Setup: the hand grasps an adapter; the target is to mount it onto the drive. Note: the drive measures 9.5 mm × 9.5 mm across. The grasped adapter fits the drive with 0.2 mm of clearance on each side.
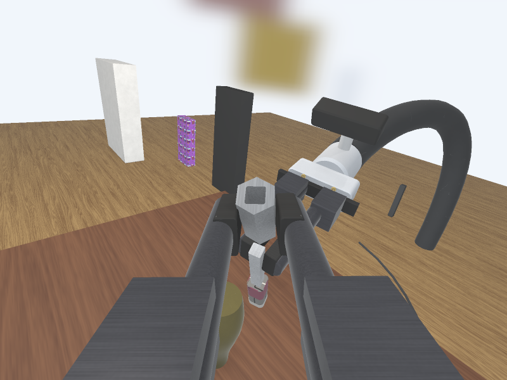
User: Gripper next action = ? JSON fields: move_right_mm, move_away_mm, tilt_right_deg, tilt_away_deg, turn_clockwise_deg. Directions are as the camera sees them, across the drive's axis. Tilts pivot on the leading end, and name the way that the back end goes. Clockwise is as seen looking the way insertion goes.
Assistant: {"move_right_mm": -3.0, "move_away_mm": -0.5, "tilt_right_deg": 4, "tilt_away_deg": 7, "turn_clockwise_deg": 21}
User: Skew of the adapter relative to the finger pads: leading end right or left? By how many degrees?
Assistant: Right, 4 degrees
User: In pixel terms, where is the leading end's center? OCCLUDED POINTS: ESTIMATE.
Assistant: x=261, y=228
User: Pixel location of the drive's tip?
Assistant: x=256, y=250
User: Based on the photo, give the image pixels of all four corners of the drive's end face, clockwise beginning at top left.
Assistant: x=253, y=242, x=265, y=247, x=260, y=258, x=247, y=253
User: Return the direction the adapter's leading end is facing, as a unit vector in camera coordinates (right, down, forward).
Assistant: [0.09, 0.51, 0.85]
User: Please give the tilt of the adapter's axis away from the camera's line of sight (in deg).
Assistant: 23 degrees
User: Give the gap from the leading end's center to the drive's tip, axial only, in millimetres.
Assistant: 30.3 mm
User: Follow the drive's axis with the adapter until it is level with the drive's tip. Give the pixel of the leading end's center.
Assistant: x=260, y=249
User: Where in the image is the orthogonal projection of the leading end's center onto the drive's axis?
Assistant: x=256, y=228
